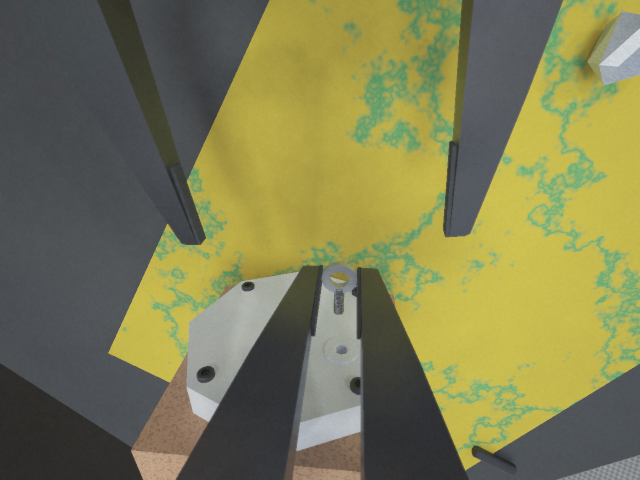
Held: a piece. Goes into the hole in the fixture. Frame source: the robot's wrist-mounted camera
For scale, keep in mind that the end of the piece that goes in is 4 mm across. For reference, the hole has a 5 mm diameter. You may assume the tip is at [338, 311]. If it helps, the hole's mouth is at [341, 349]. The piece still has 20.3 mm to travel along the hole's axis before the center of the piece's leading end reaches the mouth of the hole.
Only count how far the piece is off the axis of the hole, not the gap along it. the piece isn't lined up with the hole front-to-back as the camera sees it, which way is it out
forward, toward the camera
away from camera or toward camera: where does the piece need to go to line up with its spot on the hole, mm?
away from camera, 1 mm
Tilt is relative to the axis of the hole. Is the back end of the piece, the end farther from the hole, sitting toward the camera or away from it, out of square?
Toward the camera
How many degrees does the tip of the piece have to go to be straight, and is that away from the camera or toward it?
6°, toward the camera
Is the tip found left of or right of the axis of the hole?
Left
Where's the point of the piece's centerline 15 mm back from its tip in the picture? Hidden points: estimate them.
[339, 282]
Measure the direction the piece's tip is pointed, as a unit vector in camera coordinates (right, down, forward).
[0.01, 0.84, 0.55]
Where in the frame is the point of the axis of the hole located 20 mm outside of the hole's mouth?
[342, 310]
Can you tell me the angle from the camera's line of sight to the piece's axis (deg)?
45 deg
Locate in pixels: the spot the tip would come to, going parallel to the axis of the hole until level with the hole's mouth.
[337, 350]
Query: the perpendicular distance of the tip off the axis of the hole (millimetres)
2 mm
